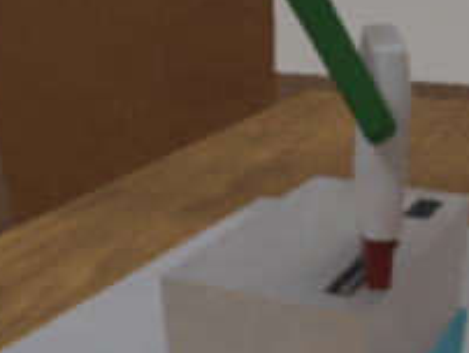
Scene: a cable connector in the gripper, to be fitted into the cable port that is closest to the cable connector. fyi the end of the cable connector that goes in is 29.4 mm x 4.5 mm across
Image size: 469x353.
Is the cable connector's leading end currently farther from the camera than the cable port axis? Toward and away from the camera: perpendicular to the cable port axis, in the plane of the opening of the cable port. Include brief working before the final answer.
Lower end at x=373, y=256, cable port at x=365, y=265
Gap along the axis ≈ 0.7 mm
Pushed straight in, it lands at x=373, y=259
Its miss has a component of 5.7 px farther from the camera
Scale that way ≈ 1.97 px/mm
Offset = 5.7 / 1.97 = 2.9 mm
Answer: yes

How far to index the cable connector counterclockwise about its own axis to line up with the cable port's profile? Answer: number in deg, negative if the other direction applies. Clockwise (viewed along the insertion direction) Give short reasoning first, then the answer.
Across its lower end, its midline runs from x=362, y=256 to x=385, y=256
Matched to the cable port, that would run from x=362, y=254 to x=384, y=258
So it's rolled about 24° counterclockwise
Answer: -24

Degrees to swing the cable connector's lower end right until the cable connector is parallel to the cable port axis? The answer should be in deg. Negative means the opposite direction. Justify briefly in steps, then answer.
Lower end at x=373, y=256
30 mm back along its center line: x=381, y=95
If it were straight, that would be at x=381, y=93
The difference has a component of 0.2 px left
At about 5.8 px/mm, that's 0.2 / 5.8 = 0.0 mm
Its top leans asin(0.0 / 30) = 0° that way
Answer: 0

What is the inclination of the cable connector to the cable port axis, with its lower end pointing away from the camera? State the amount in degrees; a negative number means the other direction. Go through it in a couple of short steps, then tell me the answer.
Lower end at x=373, y=256
30 mm back along its center line: x=381, y=95
If it were straight, that would be at x=381, y=93
The difference has a component of 1.5 px closer to the camera
At about 1.12 px/mm, that's 1.5 / 1.12 = 1.3 mm
Its top leans asin(1.3 / 30) = 2° that way, so its lower end points farther from the camera
Answer: +2

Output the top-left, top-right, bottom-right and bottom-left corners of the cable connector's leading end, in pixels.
x=358, y=226, x=380, y=226, x=391, y=290, x=366, y=290

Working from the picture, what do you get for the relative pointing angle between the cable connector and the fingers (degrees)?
32°

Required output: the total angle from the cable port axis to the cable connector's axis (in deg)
3°
